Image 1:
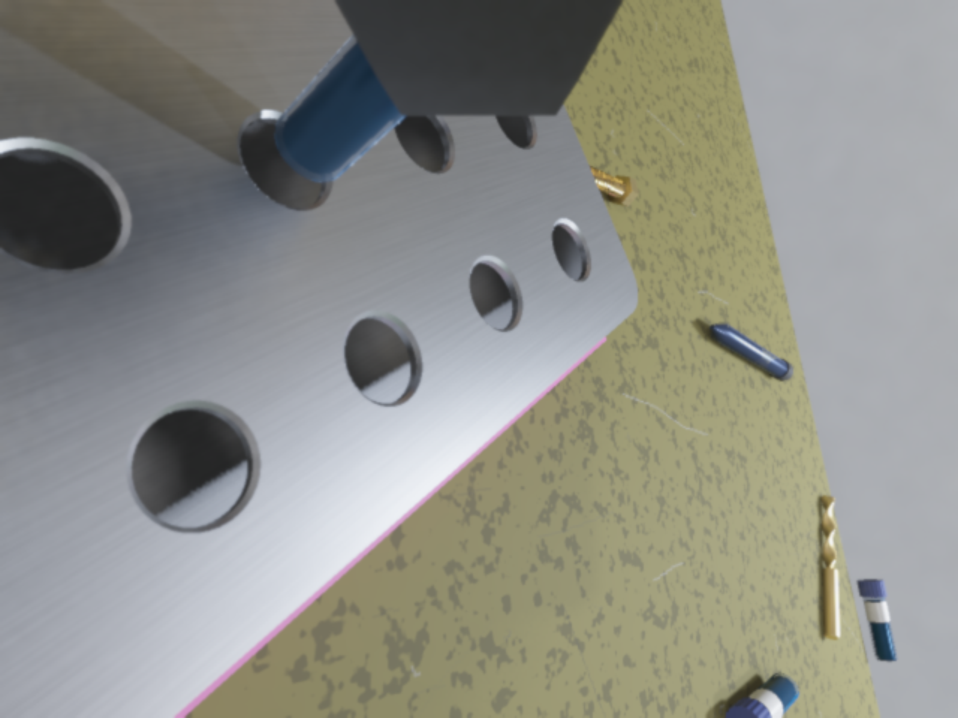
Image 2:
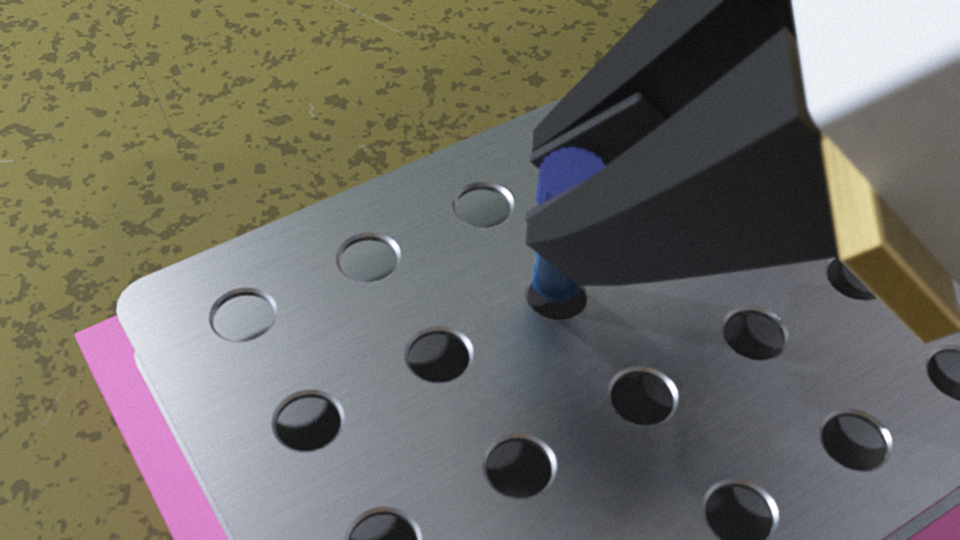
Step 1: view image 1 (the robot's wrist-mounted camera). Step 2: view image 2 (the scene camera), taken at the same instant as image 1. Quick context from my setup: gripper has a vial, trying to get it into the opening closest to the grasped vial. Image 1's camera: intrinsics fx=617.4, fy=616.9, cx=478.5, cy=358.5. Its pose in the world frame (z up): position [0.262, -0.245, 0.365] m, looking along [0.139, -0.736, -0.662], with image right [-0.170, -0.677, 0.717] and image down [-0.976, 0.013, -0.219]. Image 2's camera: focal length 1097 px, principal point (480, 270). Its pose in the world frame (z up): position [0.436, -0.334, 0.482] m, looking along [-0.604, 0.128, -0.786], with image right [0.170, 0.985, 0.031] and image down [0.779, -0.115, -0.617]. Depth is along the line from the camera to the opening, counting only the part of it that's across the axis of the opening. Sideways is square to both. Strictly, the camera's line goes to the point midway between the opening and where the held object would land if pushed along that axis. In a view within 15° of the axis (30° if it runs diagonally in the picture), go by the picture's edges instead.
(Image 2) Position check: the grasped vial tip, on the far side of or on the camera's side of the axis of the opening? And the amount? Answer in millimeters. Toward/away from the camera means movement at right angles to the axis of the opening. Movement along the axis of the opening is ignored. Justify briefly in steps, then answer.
Image 2: leading end at (555, 284), opening at (557, 294)
Image 1: leading end at (306, 150), opening at (287, 160)
Let g be the gap along the axis, d the offset away from image 2's camera, and s the offset to the right in image 2
s ≈ -0.7 mm
In image 2 it looks 2.0 mm out along the axis: 0.61 g + 0.8 d = 2.0
In image 1 it looks 2.7 mm out along the axis: 0.67 g - 0.66 d - 0.35 s = 2.7
Solving: g = 3.5 mm, d = -0.2 mm
Final answer: 0.2 mm to the camera's side
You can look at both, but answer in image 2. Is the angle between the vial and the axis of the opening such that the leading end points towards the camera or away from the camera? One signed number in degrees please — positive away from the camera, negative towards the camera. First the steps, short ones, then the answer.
Leading end at (555, 284)
30 mm back along its center line: (569, 201)
If it were straight, that would be at (569, 186)
The difference has a component of 14.2 px towards the camera
At about 3.99 px/mm, that's 14.2 / 3.99 = 3.6 mm
Its rear end leans asin(3.6 / 30) = 7° that way, so its leading end points away from the camera
Final answer: 7
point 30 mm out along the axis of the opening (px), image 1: (440, 32)
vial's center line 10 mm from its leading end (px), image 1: (351, 105)
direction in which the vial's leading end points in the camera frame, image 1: [-0.71, 0.33, 0.62]
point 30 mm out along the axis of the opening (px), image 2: (571, 199)
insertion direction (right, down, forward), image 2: [-0.03, 0.62, 0.79]
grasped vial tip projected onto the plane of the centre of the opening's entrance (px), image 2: (554, 294)
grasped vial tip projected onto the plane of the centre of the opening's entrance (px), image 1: (292, 162)
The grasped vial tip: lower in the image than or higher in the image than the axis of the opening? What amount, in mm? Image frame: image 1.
0.5 mm lower
